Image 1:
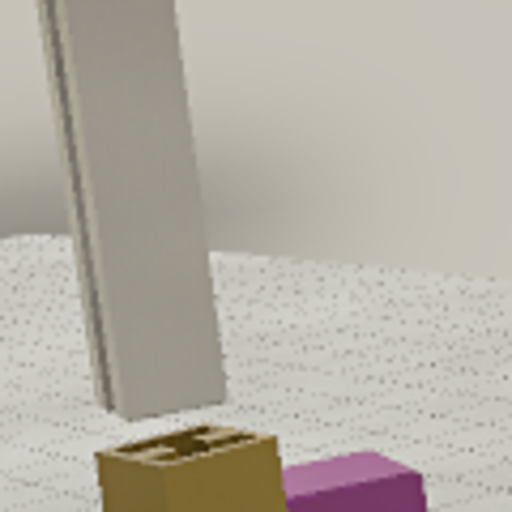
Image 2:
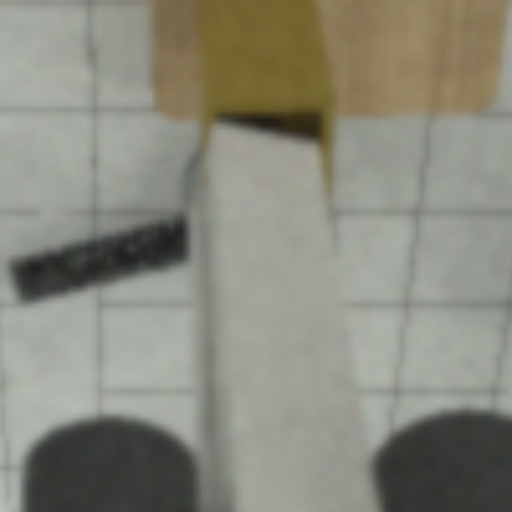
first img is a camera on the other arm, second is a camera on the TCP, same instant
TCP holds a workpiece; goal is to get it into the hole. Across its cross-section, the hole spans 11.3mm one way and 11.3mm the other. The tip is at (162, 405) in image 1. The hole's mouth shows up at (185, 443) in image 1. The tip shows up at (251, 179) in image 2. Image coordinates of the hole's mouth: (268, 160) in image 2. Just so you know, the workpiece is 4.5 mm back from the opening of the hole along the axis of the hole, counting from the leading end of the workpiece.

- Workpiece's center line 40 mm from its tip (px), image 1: (106, 15)
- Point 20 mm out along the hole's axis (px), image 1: (158, 254)
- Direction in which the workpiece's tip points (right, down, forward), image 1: [0.12, 0.97, 0.22]
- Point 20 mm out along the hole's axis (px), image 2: (279, 255)
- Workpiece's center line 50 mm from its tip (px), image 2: (279, 472)
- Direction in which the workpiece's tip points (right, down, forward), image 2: [0.01, -0.64, 0.77]
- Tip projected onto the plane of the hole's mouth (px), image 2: (250, 160)
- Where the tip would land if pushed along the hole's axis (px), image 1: (168, 447)
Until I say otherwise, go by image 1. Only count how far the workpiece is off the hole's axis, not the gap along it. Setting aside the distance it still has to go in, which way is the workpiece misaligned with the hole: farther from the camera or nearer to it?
Nearer
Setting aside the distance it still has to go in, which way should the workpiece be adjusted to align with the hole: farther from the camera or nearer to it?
Farther
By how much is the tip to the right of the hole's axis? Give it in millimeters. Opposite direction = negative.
-1.8
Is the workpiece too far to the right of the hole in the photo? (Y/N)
N
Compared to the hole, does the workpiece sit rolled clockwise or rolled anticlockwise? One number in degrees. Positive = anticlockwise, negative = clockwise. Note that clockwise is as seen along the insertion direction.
-14
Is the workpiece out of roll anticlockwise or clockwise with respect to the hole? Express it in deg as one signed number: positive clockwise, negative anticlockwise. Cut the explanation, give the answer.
+14
